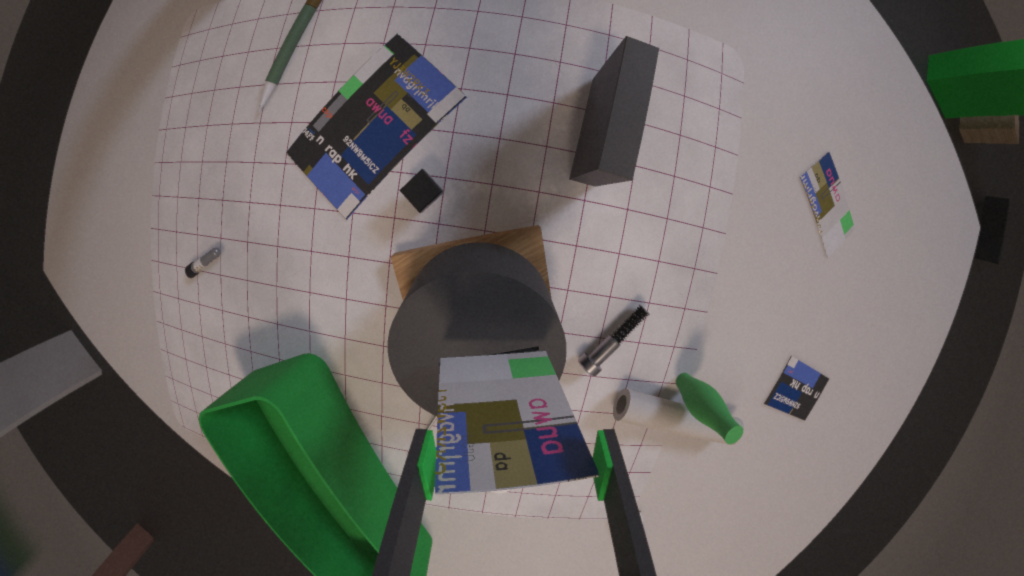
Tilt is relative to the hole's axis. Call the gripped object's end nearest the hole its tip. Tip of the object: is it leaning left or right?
Left.

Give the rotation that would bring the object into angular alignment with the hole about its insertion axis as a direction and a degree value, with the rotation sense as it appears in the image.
anticlockwise 10 deg

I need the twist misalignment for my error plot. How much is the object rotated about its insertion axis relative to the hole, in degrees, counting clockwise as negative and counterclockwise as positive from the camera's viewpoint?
-10°

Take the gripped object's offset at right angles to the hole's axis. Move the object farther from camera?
Yes

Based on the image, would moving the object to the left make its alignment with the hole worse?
No

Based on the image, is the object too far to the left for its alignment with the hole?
No
